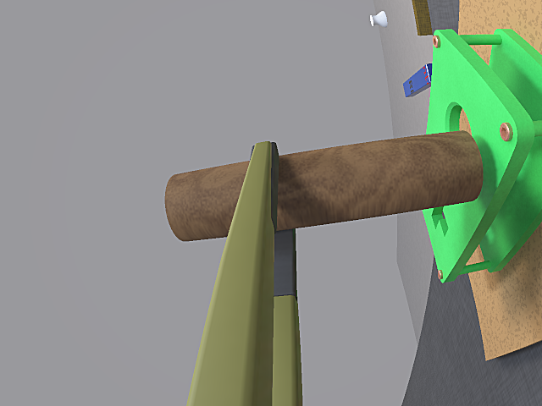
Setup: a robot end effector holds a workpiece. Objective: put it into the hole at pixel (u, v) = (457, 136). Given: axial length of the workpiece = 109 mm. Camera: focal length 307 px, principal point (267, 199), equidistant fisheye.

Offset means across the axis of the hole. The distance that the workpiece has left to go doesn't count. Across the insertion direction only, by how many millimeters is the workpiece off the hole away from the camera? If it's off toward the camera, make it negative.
-19.6 mm

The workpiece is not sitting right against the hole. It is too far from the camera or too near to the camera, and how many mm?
Too near to the camera, by 19.6 mm.

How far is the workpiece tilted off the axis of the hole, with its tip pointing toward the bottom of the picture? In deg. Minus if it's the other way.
0

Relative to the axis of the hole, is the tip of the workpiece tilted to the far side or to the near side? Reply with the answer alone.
far side

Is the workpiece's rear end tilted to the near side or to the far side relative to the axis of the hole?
near side

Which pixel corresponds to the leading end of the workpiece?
(465, 165)

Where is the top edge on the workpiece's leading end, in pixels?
(460, 130)

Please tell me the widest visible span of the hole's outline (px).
62 px

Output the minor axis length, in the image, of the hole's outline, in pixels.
23 px

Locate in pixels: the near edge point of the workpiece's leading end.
(482, 165)

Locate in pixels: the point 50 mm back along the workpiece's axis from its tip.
(337, 184)

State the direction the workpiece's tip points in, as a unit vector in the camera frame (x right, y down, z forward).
[0.97, -0.14, -0.18]

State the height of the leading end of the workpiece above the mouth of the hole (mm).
6.9 mm

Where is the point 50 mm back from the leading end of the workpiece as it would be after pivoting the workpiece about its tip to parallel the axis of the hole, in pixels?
(337, 184)

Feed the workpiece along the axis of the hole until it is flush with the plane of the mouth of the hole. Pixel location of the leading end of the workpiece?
(481, 163)

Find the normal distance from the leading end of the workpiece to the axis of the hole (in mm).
23.1 mm
